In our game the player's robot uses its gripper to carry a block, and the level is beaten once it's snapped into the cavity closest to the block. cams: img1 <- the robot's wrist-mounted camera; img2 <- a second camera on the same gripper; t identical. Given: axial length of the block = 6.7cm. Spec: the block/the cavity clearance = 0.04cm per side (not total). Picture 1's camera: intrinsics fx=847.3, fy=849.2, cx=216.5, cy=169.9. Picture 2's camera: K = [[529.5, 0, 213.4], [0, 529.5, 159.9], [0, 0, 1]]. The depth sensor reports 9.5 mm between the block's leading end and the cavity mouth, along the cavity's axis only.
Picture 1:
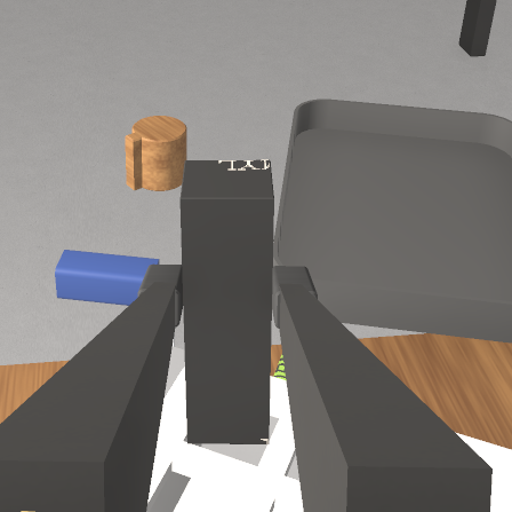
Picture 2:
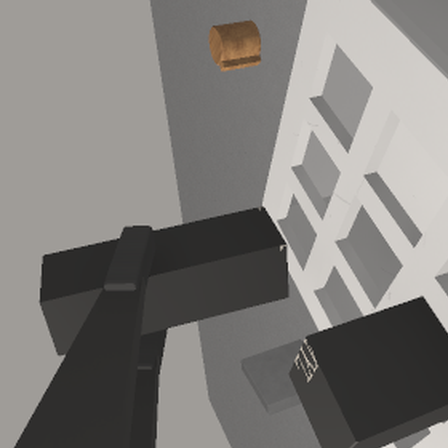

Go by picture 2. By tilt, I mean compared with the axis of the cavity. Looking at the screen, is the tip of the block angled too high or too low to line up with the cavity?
Too low

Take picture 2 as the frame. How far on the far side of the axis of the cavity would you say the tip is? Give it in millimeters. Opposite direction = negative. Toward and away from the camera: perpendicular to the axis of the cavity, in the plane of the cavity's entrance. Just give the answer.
-3.4

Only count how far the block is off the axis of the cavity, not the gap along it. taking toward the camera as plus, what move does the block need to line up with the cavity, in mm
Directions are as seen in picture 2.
-3.4 mm

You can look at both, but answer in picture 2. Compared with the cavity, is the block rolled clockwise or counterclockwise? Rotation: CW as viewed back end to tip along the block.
counterclockwise

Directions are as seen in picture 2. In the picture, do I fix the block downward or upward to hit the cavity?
Fix it upward in the picture.

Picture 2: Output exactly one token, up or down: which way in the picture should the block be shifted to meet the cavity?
up

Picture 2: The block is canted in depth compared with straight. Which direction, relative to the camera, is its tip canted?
Toward the camera

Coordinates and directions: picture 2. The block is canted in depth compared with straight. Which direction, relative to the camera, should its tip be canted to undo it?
Away from the camera
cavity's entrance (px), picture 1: [234, 425]
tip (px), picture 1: [228, 417]
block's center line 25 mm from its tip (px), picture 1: [227, 336]
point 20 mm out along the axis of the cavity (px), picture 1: [237, 369]
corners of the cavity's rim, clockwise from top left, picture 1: [213, 387], [283, 409], [257, 466], [183, 440]
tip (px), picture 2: [276, 250]
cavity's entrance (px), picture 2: [295, 227]
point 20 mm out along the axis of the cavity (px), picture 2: [236, 243]
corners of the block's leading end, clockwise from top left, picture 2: [264, 205], [287, 243], [289, 297], [267, 256]
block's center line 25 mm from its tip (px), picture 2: [196, 269]
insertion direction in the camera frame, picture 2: [0.94, -0.21, 0.27]
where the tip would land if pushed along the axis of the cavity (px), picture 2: [304, 242]
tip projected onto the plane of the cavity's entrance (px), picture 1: [227, 442]
